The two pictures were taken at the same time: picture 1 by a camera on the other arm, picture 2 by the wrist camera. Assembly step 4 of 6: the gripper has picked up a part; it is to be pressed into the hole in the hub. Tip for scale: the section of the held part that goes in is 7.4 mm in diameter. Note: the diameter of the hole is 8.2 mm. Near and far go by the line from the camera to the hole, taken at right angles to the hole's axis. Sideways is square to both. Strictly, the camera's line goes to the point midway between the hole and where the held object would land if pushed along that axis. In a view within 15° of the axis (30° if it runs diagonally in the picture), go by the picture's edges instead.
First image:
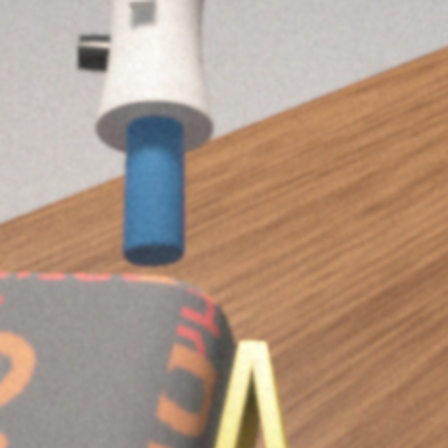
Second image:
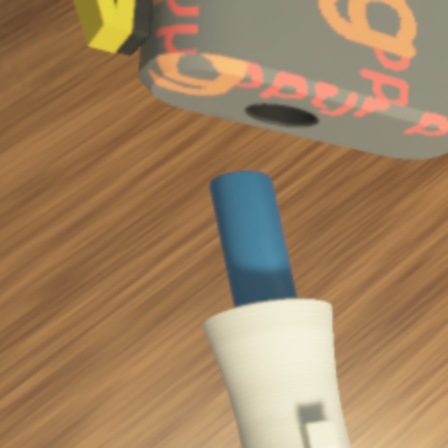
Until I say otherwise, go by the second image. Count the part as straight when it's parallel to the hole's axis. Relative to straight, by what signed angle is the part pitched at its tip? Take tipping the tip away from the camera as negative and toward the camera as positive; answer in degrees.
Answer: -7°
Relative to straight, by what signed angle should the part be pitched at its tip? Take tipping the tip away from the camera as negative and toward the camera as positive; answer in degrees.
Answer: +7°
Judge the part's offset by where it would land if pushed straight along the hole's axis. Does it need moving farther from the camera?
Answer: Yes.
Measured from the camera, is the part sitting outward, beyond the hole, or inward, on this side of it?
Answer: Inward
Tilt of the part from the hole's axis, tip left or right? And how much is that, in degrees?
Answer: Left, 13 deg
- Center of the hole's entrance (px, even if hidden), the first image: [94, 322]
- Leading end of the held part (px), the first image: [154, 255]
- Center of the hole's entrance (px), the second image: [282, 115]
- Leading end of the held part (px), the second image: [240, 181]
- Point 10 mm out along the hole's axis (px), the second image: [278, 189]
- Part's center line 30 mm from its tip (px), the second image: [288, 407]
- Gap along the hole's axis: 10 mm
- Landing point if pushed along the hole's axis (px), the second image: [244, 108]
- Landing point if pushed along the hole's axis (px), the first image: [134, 325]
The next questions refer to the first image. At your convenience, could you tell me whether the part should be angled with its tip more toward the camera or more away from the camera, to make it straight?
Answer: Toward
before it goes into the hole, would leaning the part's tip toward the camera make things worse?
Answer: no
